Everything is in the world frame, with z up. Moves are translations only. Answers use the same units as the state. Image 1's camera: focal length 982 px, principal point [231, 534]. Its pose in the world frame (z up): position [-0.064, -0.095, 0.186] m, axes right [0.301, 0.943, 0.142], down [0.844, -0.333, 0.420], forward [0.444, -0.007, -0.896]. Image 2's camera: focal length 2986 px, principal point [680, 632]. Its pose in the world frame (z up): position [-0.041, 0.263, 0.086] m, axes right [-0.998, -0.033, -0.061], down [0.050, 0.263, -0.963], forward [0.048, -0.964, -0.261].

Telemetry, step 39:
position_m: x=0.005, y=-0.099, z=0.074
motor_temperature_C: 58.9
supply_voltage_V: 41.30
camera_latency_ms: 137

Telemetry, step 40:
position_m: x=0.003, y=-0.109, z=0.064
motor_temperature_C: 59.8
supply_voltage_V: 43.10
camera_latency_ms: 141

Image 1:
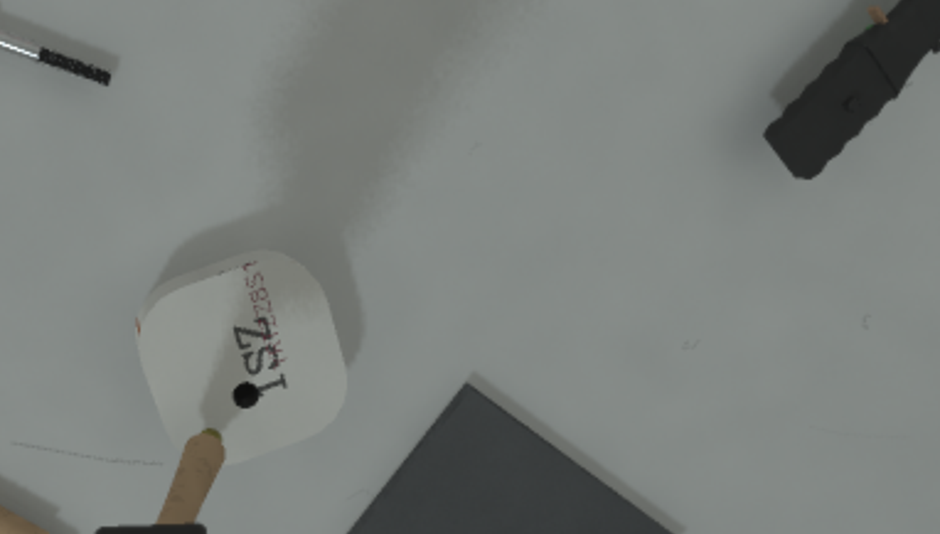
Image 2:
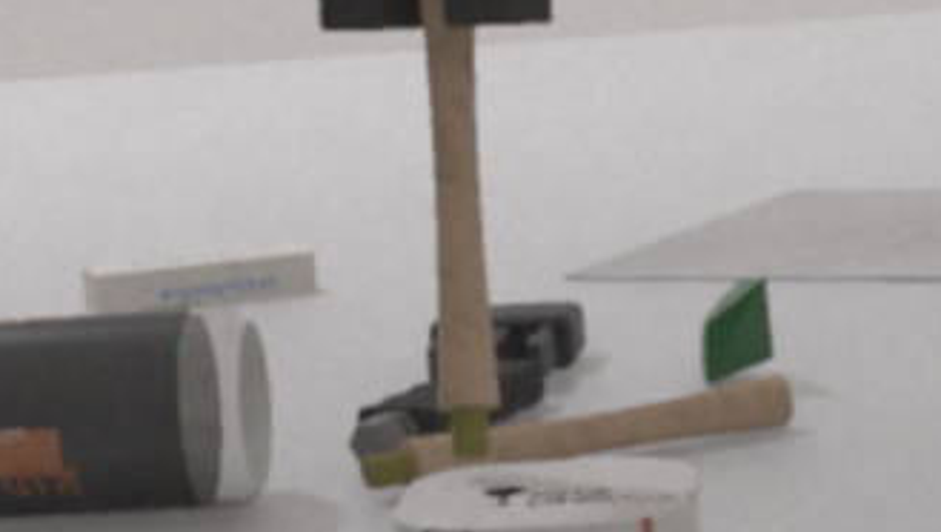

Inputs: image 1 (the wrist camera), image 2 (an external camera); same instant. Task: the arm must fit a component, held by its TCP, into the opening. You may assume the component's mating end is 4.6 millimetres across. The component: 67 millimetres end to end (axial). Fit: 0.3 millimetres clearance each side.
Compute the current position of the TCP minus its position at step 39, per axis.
x=-0.002, y=-0.010, z=-0.010
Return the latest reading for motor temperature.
59.8 C
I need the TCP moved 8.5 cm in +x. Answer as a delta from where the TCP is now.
x=0.085, y=0.000, z=0.000
